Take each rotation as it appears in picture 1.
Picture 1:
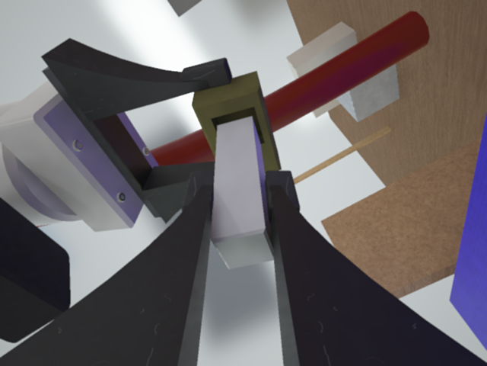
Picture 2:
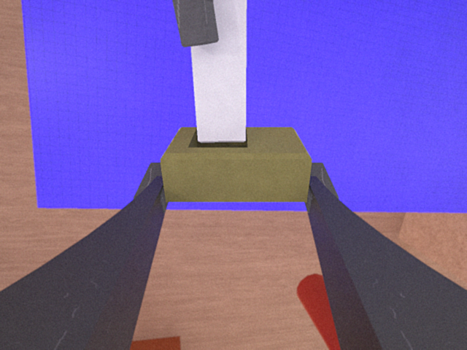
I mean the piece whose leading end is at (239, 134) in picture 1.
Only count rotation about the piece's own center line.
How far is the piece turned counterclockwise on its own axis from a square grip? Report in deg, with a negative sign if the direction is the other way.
16

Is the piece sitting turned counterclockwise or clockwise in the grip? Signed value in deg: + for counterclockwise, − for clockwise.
16
